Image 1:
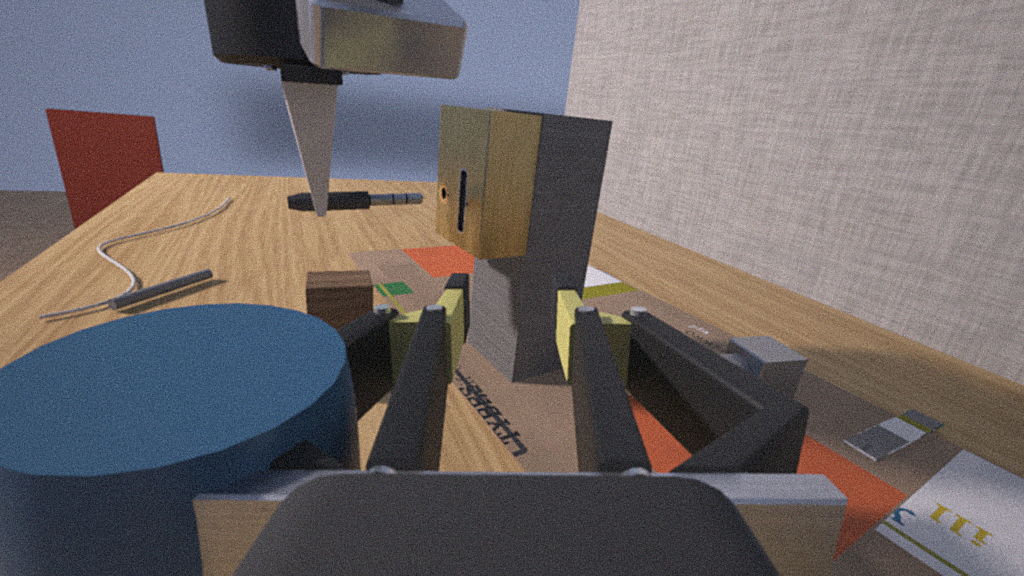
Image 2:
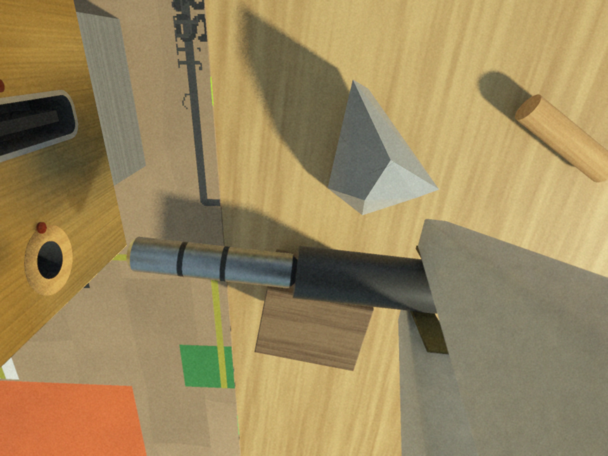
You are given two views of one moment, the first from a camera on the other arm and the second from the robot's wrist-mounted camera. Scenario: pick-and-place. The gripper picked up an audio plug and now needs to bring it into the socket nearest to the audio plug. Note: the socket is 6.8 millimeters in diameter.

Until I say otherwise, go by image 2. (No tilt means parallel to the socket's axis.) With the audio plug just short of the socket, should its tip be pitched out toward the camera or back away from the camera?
Back away from the camera

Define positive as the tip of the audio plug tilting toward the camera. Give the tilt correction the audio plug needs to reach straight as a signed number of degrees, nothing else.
-6

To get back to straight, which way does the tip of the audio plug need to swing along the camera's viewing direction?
Away from the camera

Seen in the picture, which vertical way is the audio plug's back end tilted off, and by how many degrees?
Down, 6°

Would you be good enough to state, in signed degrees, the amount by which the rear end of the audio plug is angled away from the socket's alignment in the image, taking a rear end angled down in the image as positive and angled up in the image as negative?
+6°

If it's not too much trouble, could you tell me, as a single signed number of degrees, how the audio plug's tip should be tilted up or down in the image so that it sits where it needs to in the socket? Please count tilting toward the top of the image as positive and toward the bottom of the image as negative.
-6°

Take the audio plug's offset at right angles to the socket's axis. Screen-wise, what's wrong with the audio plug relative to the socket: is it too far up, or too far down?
It's too far up on the screen.

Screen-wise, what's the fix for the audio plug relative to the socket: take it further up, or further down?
Take it further down on the screen.

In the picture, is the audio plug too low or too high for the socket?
It's too high in the picture.

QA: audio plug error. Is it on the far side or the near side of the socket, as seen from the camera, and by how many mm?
Far side, 3 mm
